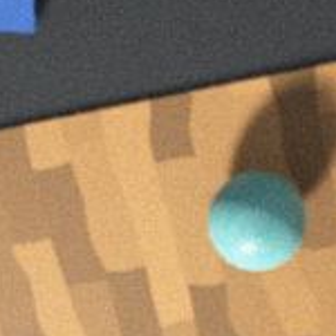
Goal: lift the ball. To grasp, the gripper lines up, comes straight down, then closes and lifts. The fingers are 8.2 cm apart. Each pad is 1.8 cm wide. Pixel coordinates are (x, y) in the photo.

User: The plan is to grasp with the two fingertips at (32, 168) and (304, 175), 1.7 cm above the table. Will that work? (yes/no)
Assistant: no
